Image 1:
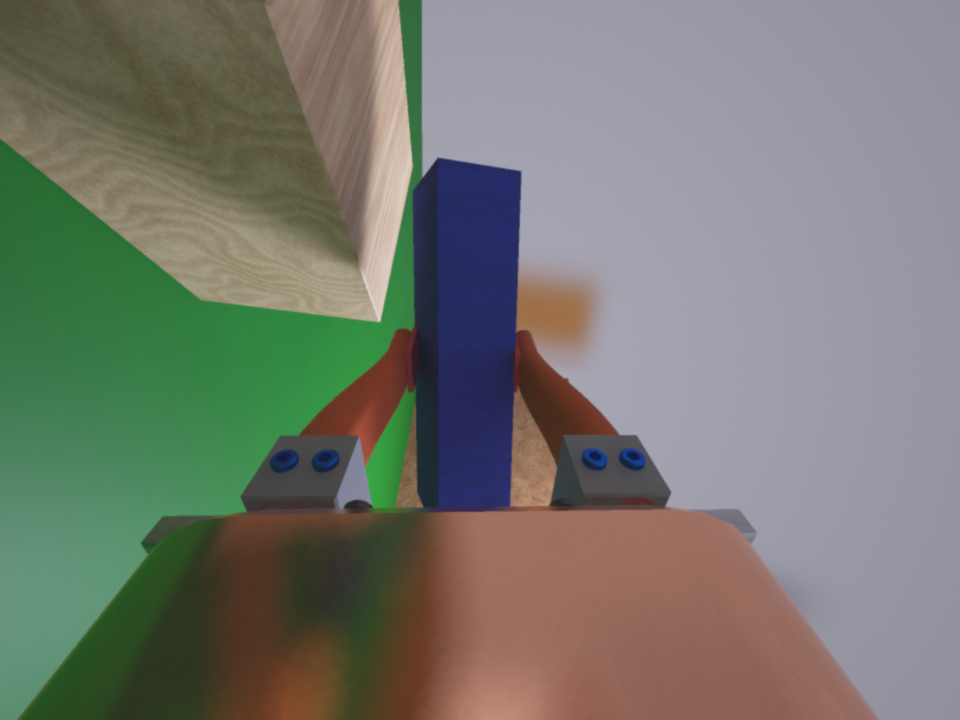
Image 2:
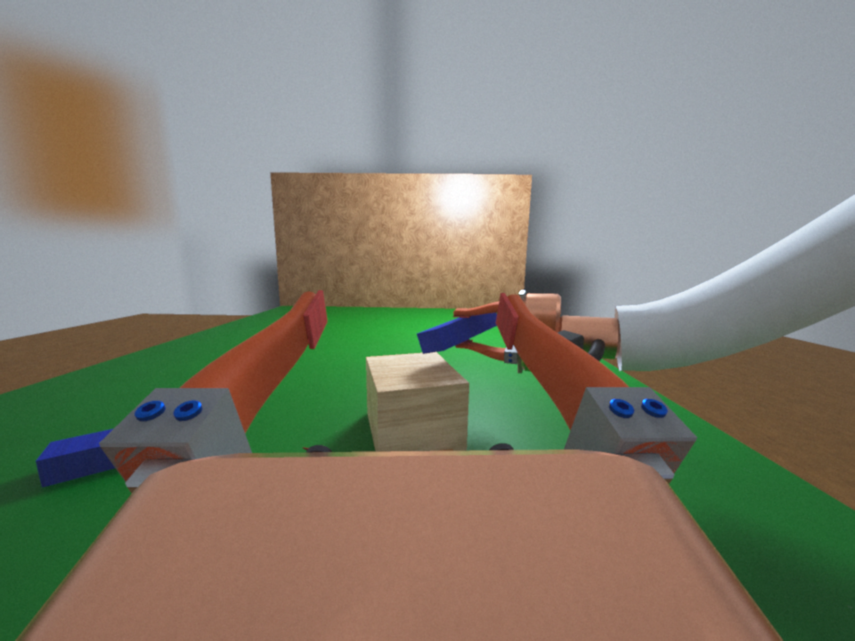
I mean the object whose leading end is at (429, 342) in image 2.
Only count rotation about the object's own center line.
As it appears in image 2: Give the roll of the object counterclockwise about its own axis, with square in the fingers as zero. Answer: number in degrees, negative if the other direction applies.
19
